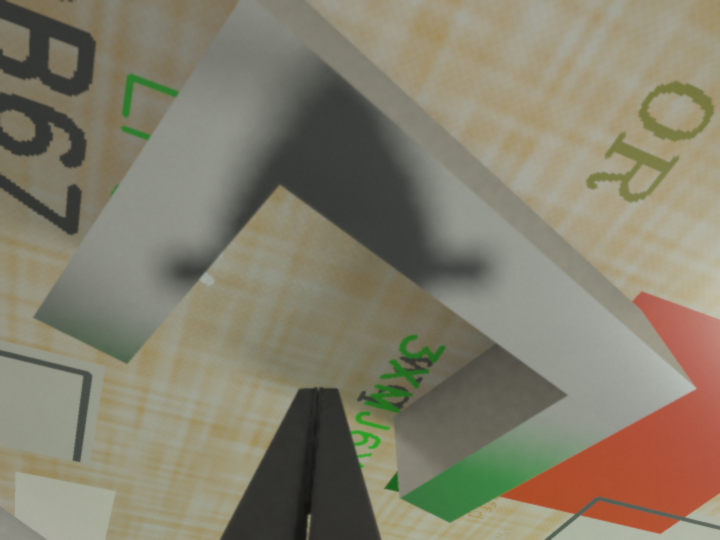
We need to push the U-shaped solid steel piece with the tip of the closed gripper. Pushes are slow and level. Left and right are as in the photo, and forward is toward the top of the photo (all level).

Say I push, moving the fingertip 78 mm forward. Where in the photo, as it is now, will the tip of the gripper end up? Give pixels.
(297, 37)

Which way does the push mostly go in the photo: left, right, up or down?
up

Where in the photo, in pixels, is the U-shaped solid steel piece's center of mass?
(411, 288)

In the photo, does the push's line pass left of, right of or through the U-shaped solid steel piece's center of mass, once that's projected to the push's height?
Left of it

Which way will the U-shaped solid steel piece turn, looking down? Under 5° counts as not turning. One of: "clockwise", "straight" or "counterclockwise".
clockwise

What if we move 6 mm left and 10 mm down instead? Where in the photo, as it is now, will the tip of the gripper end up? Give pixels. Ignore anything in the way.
(299, 363)

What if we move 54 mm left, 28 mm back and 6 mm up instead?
(115, 484)

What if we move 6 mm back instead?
(320, 409)

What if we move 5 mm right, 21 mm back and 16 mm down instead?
(344, 399)
